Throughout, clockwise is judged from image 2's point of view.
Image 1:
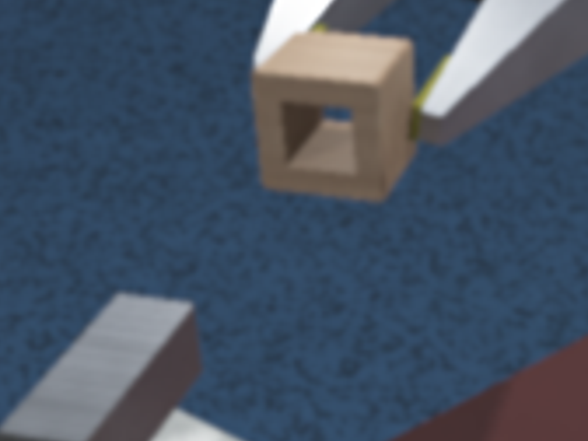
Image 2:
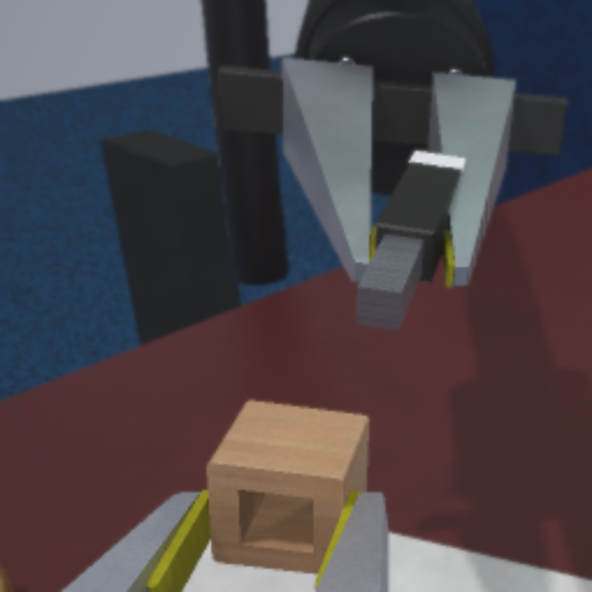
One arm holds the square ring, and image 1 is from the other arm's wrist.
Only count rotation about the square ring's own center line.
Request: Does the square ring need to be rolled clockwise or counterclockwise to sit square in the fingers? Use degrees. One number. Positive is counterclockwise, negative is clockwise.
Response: 9
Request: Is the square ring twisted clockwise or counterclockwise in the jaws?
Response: Clockwise
